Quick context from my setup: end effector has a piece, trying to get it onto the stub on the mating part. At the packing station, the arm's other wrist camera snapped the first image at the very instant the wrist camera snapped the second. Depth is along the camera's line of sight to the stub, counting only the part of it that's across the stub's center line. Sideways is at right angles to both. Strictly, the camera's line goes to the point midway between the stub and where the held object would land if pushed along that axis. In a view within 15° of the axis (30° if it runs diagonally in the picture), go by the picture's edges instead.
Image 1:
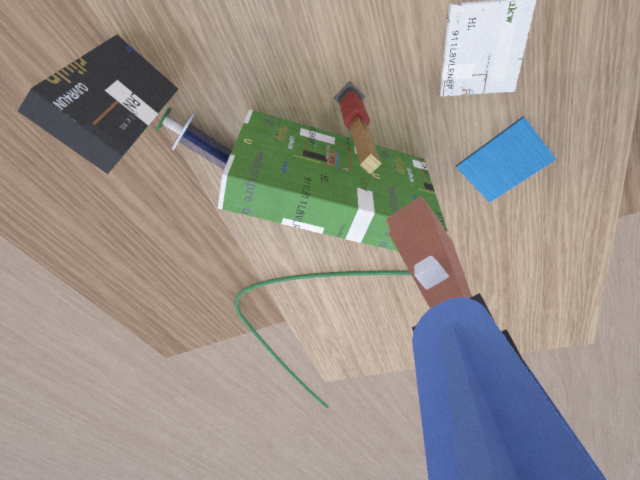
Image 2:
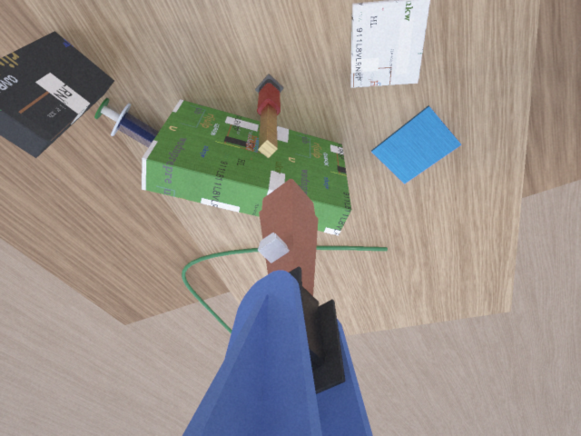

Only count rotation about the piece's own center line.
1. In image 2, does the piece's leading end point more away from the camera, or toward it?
away

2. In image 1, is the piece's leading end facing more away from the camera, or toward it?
away
